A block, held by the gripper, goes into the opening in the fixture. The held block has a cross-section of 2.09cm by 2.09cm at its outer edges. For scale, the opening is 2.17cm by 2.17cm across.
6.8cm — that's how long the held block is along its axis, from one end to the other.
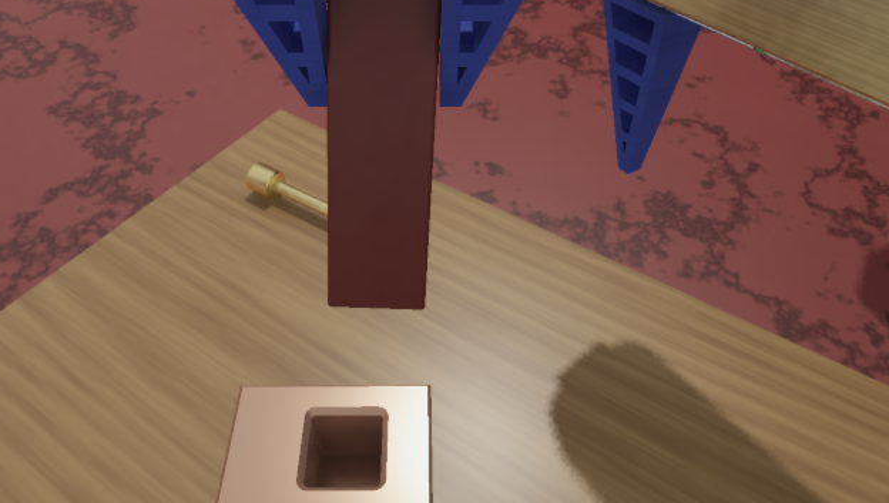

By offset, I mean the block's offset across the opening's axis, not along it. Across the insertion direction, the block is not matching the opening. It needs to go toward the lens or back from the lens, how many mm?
Toward the lens, 0.8 mm.

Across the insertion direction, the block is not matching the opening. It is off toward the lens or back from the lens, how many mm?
Back from the lens, 0.8 mm.

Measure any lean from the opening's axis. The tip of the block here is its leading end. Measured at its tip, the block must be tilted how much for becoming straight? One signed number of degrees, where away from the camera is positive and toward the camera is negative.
+19°

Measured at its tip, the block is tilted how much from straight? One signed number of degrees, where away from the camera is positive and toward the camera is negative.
-19°
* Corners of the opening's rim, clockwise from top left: (311, 412), (382, 411), (379, 483), (302, 484)
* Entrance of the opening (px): (344, 446)
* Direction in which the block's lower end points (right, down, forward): [-0.05, 0.93, 0.37]

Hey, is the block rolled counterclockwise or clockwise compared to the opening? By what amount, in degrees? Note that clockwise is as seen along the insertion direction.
0 degrees
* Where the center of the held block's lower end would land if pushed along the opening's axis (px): (388, 437)

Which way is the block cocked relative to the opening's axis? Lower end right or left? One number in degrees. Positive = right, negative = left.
-6

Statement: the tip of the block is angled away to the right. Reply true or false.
false
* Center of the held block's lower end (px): (378, 282)
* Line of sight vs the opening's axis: 27 degrees
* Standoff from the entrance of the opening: 70.9 mm
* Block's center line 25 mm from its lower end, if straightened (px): (373, 204)
